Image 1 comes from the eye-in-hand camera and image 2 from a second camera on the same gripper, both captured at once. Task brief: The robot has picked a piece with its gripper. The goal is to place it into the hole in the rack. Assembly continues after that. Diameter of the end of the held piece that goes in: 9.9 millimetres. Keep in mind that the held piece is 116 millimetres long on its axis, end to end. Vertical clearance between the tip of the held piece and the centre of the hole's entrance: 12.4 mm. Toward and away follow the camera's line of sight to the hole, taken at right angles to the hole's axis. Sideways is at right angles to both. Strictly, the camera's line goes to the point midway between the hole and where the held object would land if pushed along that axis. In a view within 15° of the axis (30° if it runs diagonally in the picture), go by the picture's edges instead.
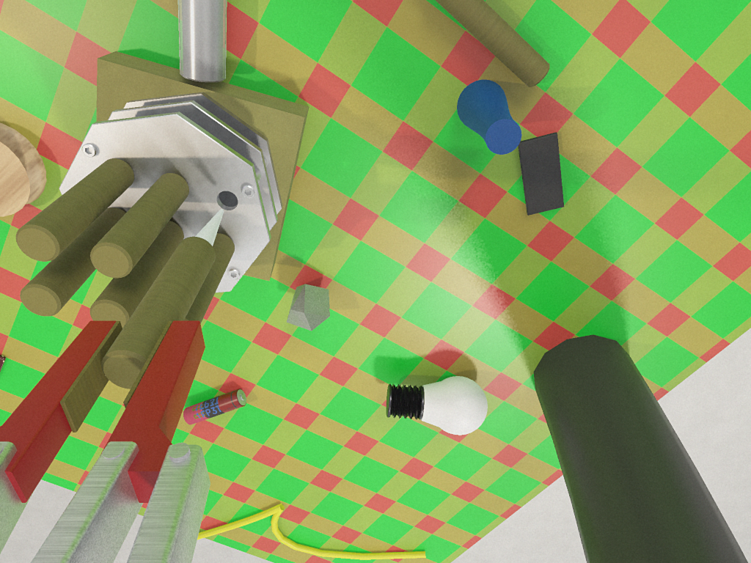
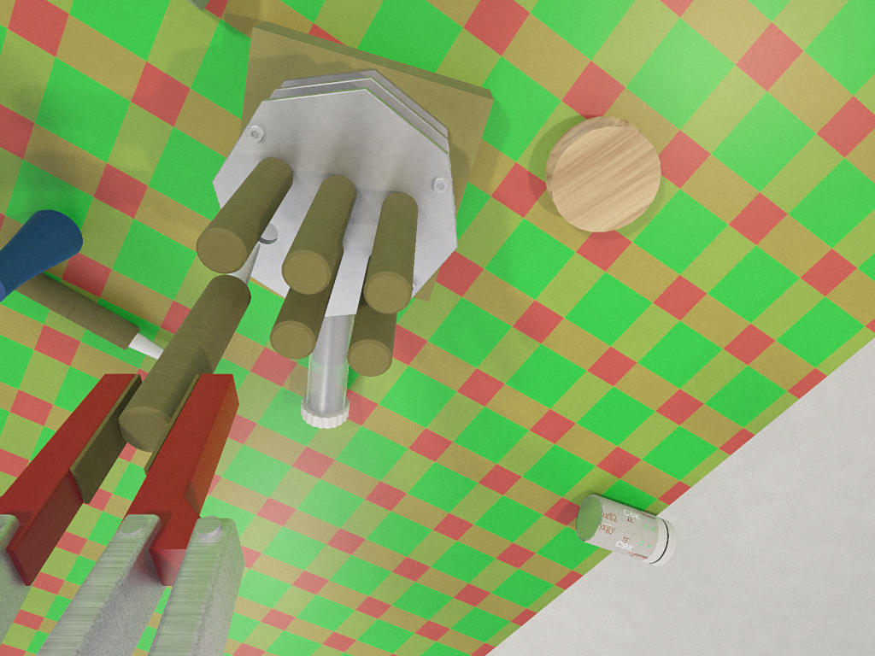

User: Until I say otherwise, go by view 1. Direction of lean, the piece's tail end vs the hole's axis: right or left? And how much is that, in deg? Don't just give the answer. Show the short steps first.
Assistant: Leading end at x=221, y=210
50 mm back along its center line: x=191, y=262
If it were straight, that would be at x=191, y=262
The difference has a component of 0.1 px left
At about 2.61 px/mm, that's 0.1 / 2.61 = 0.0 mm
Its tail end leans asin(0.0 / 50) = 0° that way
=> 0°

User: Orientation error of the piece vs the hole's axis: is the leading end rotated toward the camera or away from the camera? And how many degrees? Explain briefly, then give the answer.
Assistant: Leading end at x=221, y=210
50 mm back along its center line: x=191, y=262
If it were straight, that would be at x=191, y=262
The difference has a component of 0.1 px away from the camera
At about 2.06 px/mm, that's 0.1 / 2.06 = 0.0 mm
Its tail end leans asin(0.0 / 50) = 0° that way
=> 0°
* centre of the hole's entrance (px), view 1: x=227, y=200
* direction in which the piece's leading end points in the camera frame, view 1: [0.00, -0.53, 0.85]
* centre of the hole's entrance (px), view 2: x=265, y=233
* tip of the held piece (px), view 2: x=258, y=244
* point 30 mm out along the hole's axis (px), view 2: x=247, y=263
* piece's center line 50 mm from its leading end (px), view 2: x=222, y=304
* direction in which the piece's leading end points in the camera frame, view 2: [0.00, -0.53, 0.85]
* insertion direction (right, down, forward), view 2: [0.00, -0.53, 0.85]
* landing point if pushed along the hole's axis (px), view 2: x=265, y=233
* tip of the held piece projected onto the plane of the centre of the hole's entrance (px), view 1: x=227, y=200

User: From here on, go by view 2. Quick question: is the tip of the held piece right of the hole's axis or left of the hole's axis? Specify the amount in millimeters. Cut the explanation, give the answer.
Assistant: left, 0.2 mm

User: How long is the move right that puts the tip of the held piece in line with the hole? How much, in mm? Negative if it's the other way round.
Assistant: 0.2

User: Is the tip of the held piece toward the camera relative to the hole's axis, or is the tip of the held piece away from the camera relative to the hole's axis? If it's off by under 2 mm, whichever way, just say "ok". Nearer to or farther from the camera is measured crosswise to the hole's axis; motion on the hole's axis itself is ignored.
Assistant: ok
